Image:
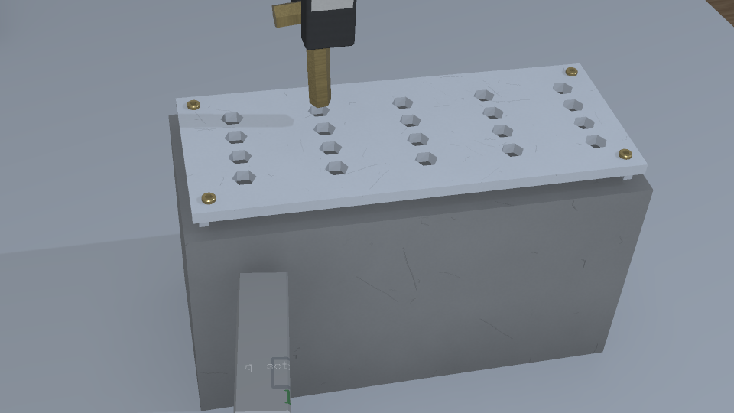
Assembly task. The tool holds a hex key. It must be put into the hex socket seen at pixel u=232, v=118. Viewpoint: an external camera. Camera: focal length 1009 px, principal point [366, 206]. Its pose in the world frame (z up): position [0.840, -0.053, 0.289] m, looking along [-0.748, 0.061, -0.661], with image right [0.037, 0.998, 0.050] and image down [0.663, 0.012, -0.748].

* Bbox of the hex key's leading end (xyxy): [311, 95, 329, 107]
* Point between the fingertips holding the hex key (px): [322, 28]
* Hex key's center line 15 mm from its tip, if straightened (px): [321, 62]

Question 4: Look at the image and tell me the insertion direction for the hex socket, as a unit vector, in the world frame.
[0.00, 0.00, -1.00]

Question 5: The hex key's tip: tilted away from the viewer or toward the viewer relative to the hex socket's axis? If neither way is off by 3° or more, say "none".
Away

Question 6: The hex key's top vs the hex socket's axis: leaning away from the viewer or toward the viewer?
Toward

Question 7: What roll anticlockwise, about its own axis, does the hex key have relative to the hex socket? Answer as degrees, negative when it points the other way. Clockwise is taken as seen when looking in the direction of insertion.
+2

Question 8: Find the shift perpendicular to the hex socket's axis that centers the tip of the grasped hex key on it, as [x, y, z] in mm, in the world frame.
[-1.3, -28.8, 0.0]
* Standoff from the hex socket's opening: 8 mm

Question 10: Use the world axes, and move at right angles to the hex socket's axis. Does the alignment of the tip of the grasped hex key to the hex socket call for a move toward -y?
Yes

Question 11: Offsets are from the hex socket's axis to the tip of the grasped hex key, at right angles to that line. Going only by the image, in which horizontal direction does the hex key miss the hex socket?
Rightward

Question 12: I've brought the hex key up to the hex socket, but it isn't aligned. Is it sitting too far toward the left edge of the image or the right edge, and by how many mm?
The right edge, 29 mm
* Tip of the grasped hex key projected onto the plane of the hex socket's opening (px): [319, 122]
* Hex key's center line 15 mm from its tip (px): [318, 65]

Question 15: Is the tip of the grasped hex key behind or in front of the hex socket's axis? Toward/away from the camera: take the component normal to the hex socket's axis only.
In front

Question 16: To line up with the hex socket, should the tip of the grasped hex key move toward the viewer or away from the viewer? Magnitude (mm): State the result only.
Away, 2 mm

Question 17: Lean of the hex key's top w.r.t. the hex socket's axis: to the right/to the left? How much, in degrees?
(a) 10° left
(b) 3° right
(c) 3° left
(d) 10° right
c
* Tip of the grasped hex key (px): [320, 101]

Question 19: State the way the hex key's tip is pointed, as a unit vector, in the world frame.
[-0.09, 0.06, -0.99]
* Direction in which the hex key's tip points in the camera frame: [0.00, 0.68, 0.73]
